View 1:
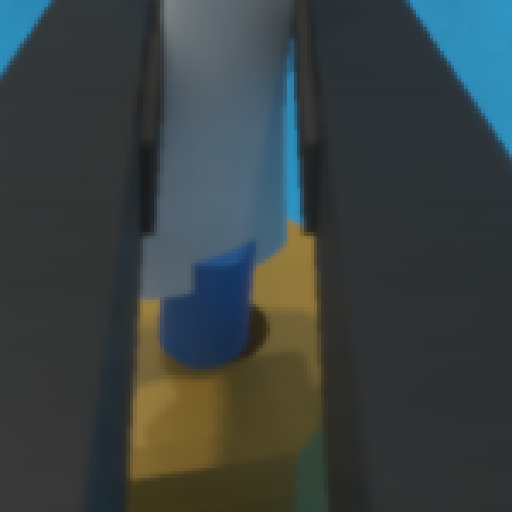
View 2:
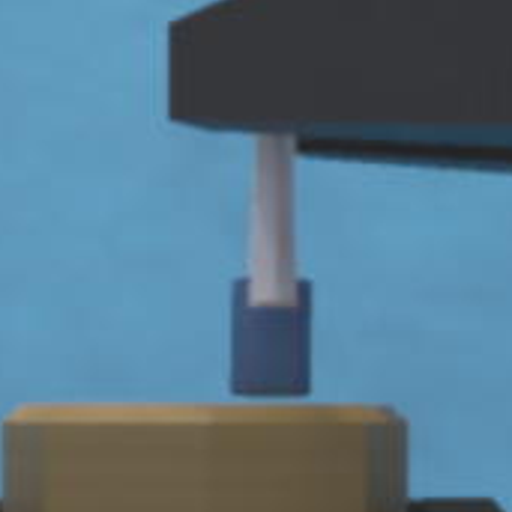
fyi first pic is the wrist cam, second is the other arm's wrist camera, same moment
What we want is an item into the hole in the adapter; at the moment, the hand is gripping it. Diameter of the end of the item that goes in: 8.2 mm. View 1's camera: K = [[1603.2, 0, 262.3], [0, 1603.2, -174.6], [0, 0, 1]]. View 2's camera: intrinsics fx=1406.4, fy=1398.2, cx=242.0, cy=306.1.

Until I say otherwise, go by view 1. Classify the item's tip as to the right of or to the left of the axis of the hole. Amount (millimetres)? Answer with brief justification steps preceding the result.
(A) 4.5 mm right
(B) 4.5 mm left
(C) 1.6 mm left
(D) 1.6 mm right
Tip at (202, 338), hole at (219, 327)
Gap along the axis ≈ 0.9 mm
Pushed straight in, it lands at (202, 346)
Its miss has a component of 16.9 px to the left
Scale that way ≈ 10.81 px/mm
Offset = 16.9 / 10.81 = 1.6 mm
Final answer: C

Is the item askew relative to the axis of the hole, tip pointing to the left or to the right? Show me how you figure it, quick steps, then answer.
Tip at (202, 338)
30 mm back along its center line: (227, 57)
If it were straight, that would be at (205, 59)
The difference has a component of 21.7 px to the right
At about 11.9 px/mm, that's 21.7 / 11.9 = 1.8 mm
Its back end leans asin(1.8 / 30) = 3° that way, so its tip points to the left
Final answer: left

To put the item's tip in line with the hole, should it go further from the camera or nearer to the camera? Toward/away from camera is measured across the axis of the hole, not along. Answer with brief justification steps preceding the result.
View 1: tip at (202, 338), hole at (219, 327)
View 2: tip at (270, 394), hole at (257, 404)
Let g be the gap along the axis, d the offset away from view 1's camera, and s the offset to the right in view 1
s ≈ -1.6 mm
In view 1 it looks -0.9 mm out along the axis: 0.75 g + 0.67 d = -0.9
In view 2 it looks 1.0 mm out along the axis: 1.0 g = 1.0
Solving: g = 1.0 mm, d = -2.5 mm
Final answer: further

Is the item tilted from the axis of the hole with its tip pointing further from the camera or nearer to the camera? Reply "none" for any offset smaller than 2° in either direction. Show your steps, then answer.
If it were straight, the item would be seen about 48° from end-on
It's seen about 49° from end-on
Its back end leans 49 - 48 = 1° further from the camera, so its tip points nearer to the camera
Final answer: none
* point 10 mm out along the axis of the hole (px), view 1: (220, 241)
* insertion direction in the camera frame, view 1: [-0.03, 0.91, 0.41]
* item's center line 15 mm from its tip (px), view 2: (272, 247)
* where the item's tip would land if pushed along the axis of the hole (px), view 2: (270, 404)

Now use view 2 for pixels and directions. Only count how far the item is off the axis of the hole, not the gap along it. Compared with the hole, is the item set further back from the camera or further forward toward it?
Further forward

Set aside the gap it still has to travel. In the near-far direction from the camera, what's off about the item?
It's too near the camera.
